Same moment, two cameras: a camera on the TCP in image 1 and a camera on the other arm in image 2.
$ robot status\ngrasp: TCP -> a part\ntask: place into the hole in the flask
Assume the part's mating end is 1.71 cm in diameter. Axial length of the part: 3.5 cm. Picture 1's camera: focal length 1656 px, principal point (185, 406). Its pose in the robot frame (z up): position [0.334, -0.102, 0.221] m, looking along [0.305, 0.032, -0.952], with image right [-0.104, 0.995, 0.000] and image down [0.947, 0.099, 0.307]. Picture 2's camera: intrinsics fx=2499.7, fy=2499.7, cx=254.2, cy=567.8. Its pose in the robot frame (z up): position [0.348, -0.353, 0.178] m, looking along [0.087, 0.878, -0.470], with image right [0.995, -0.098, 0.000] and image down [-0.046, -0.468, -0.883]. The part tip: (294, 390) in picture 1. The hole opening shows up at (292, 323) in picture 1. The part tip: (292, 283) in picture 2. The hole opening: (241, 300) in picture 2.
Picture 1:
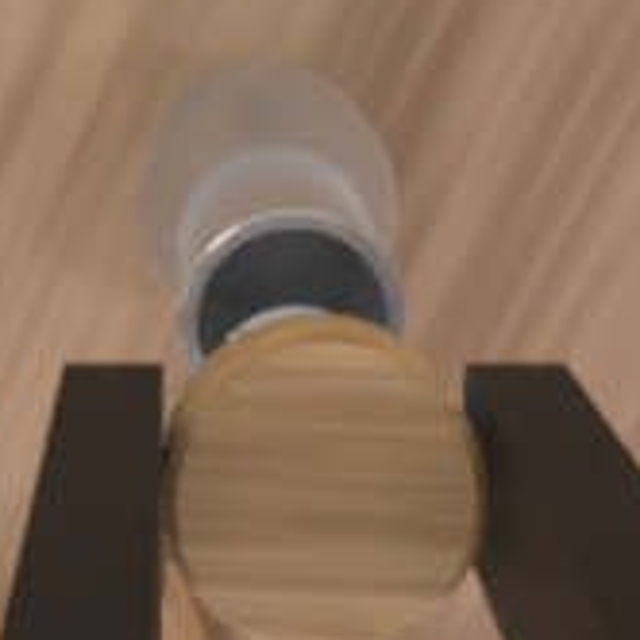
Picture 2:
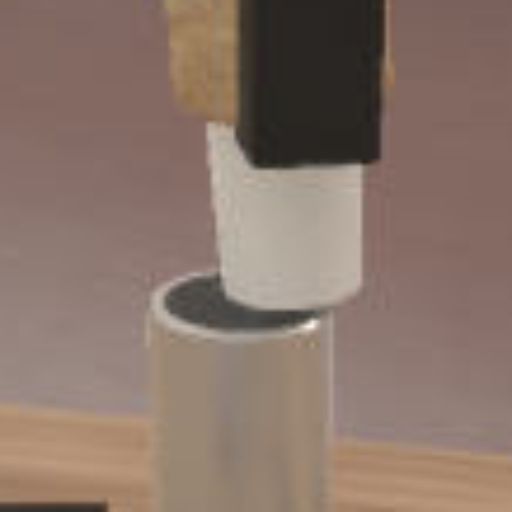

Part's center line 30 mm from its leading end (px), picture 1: (320, 487)
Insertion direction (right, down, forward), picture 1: [0.00, -0.31, 0.95]
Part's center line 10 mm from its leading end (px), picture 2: (288, 200)
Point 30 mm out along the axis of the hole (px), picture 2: (240, 42)
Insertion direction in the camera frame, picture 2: [0.00, 0.88, 0.47]
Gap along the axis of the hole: 1.6 mm
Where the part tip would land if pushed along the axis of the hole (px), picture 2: (292, 296)
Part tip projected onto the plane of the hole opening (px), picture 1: (293, 385)

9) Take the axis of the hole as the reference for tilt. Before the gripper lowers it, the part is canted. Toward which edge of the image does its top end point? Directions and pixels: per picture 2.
Left

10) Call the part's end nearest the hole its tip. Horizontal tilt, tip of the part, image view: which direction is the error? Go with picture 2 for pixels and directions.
Right

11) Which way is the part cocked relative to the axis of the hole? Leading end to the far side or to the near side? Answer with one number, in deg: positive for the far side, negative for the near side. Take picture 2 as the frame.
1

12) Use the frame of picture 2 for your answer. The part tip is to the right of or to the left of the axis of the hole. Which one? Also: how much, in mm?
Right, 5.9 mm

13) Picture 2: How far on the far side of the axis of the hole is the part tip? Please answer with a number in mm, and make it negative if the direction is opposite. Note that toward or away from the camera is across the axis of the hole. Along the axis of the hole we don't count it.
1.5

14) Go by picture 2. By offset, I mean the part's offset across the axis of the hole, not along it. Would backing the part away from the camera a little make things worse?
Yes
